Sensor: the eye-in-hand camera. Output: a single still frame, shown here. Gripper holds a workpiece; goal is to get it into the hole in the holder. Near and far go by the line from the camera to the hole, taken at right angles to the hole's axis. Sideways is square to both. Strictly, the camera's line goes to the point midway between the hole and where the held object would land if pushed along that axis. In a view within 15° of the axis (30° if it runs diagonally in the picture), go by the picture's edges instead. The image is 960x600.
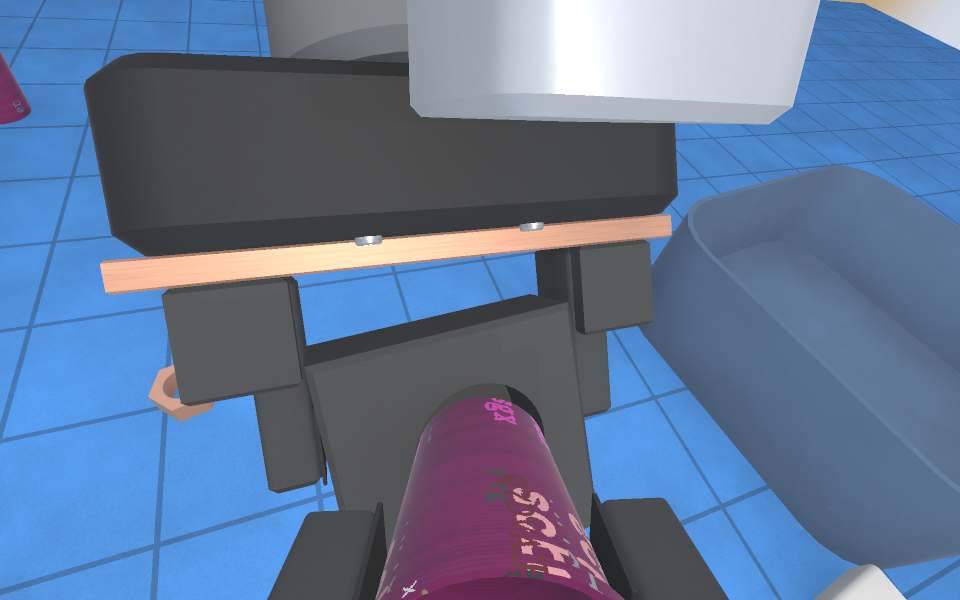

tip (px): (482,455)
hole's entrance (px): (483,450)
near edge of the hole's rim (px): (443,401)
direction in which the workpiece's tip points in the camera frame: [-0.04, -0.26, 0.96]
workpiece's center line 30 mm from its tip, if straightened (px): (550,540)
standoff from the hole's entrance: 4.8 mm
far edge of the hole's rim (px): (519,495)
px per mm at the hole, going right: 4.5
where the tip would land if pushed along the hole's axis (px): (474,446)
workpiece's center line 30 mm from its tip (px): (490,575)
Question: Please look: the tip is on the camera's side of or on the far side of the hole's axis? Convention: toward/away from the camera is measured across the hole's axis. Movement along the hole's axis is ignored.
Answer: camera's side
